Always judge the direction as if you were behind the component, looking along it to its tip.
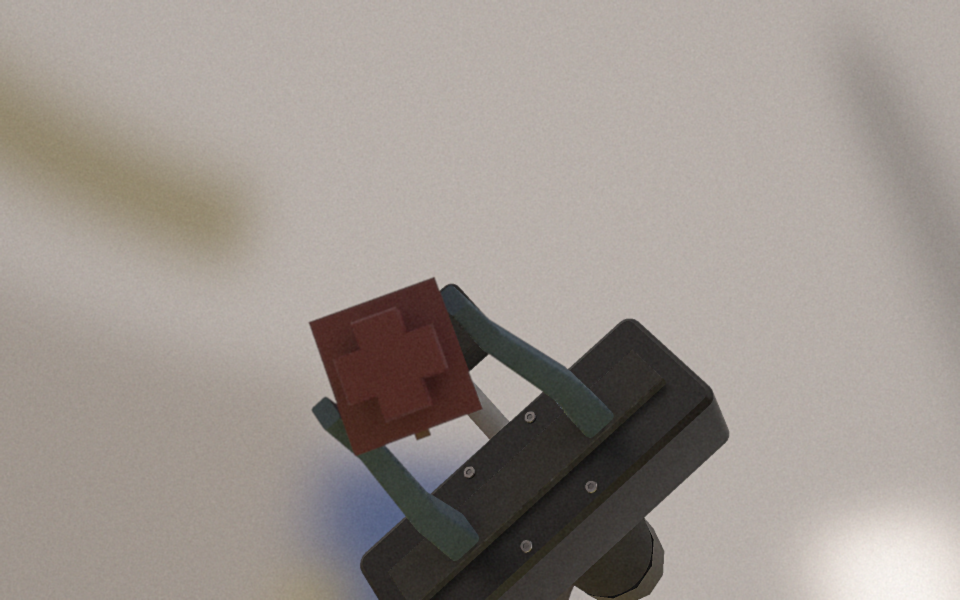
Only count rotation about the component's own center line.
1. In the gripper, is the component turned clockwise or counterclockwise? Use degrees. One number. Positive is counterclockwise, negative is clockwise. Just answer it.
21.8
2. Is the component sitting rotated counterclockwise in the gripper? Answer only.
Yes
